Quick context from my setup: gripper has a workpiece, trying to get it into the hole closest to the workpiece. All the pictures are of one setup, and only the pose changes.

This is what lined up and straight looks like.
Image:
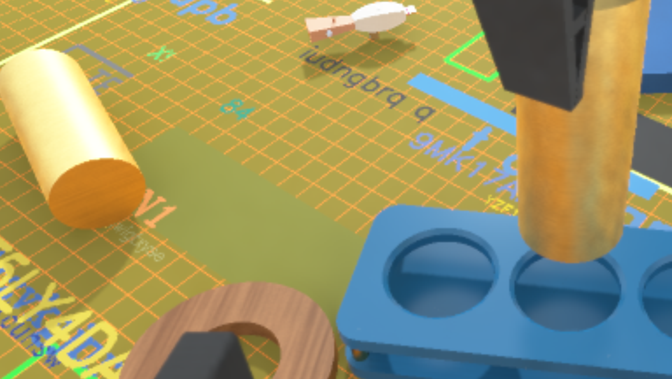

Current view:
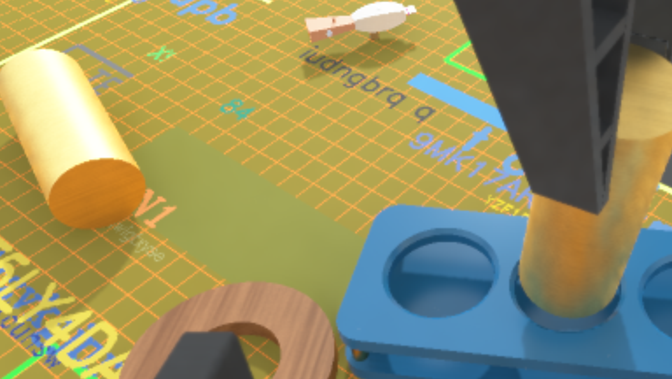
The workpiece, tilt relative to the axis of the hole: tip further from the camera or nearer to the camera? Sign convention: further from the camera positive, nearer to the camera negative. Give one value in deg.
+7

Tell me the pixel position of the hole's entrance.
(567,284)

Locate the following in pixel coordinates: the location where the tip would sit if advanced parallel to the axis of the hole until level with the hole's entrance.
(568,291)
